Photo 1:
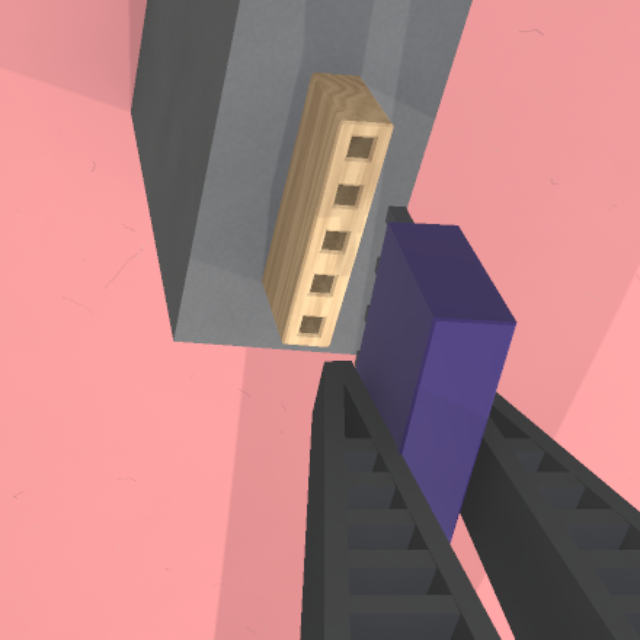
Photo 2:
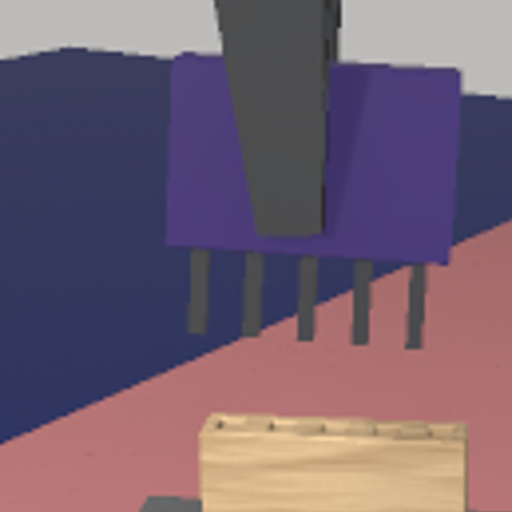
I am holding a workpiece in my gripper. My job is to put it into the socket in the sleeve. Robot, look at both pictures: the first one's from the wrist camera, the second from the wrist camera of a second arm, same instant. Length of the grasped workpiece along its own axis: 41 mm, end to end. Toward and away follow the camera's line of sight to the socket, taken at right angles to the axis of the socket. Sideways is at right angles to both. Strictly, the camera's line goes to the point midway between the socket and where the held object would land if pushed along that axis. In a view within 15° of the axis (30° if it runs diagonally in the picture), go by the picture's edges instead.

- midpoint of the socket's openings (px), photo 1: x=334, y=242
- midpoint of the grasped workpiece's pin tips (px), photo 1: x=373, y=312
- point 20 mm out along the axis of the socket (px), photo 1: x=364, y=306
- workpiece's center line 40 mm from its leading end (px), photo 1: x=432, y=465
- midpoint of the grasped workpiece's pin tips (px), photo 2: x=305, y=339
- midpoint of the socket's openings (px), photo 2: x=334, y=427
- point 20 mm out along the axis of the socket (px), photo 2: x=333, y=301
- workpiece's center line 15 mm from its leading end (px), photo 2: x=310, y=239
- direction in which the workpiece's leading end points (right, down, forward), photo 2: [-0.06, 0.98, 0.18]
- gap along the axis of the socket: 15 mm
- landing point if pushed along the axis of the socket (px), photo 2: x=306, y=435
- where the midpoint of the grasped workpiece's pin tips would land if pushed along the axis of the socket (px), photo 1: x=350, y=264
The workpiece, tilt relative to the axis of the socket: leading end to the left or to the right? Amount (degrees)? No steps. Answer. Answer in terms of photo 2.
left, 4°
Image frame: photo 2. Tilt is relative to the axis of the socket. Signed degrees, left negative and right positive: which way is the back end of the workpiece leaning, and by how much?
+4°
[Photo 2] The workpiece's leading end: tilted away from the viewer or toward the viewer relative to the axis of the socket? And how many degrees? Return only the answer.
toward, 4°
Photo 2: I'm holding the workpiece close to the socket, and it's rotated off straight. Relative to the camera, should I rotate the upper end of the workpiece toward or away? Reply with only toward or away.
toward
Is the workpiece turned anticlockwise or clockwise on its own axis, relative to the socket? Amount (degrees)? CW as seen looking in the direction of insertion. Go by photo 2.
anticlockwise, 3°
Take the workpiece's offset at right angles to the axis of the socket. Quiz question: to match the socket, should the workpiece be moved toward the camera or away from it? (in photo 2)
Away from it
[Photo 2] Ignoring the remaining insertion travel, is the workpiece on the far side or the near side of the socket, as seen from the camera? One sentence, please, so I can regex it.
It is on the near side.
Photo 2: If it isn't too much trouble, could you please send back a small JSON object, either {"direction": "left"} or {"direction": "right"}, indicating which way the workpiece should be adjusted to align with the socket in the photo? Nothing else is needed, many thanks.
{"direction": "right"}
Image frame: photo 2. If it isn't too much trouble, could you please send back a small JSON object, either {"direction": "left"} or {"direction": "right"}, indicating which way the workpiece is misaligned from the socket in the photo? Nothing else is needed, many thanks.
{"direction": "left"}
